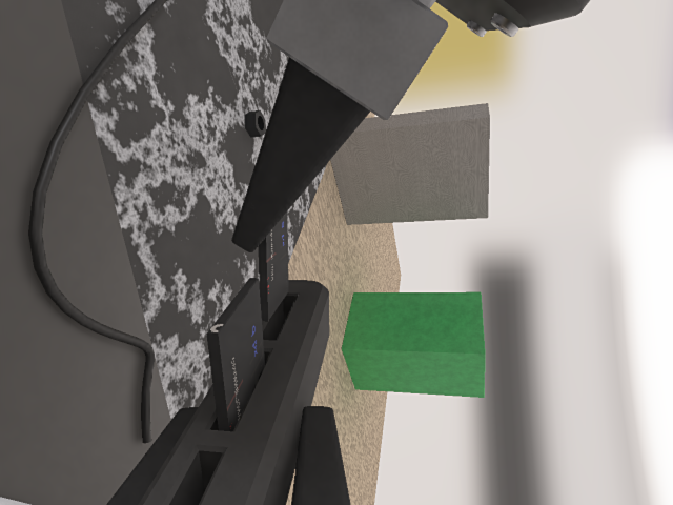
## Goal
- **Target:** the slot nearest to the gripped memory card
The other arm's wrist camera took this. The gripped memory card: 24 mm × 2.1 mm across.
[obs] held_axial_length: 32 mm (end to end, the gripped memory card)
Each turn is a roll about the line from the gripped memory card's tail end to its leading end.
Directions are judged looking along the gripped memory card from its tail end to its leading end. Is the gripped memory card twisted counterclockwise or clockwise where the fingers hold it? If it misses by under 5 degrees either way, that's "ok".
ok
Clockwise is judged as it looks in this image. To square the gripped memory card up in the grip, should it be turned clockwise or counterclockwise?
clockwise
